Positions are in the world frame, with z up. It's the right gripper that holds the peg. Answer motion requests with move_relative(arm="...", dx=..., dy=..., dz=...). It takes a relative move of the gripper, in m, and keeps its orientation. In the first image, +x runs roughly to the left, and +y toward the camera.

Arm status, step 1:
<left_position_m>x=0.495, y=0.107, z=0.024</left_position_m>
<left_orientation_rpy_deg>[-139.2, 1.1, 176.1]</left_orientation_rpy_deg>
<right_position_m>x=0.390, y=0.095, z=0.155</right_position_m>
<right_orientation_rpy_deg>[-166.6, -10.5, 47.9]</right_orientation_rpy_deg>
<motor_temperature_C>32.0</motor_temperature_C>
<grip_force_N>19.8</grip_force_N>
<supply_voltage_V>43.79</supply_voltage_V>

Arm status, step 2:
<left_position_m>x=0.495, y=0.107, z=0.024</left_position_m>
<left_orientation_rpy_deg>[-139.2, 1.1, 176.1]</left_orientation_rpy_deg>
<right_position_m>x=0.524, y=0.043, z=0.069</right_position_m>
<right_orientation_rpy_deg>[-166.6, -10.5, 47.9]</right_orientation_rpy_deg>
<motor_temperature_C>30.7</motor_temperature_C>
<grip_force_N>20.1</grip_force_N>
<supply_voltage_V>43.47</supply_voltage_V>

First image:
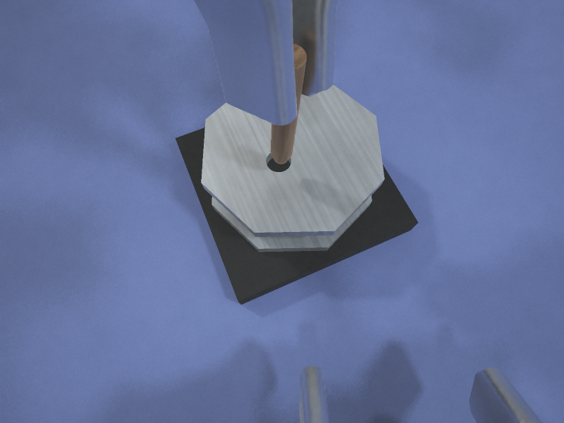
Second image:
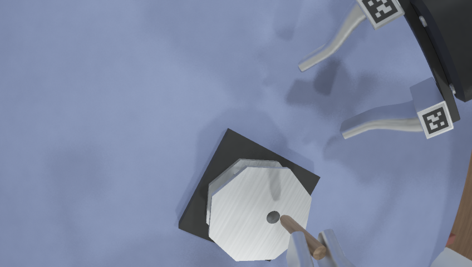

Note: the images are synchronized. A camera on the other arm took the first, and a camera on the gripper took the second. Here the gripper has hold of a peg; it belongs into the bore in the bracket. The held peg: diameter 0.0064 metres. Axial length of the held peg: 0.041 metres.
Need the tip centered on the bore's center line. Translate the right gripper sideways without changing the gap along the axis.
move_relative(arm="right", dx=0.001, dy=-0.004, dz=0.000)
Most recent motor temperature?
30.7 C
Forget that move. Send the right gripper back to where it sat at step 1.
move_relative(arm="right", dx=-0.134, dy=0.052, dz=0.086)
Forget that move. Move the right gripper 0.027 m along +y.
move_relative(arm="right", dx=0.000, dy=0.027, dz=0.000)
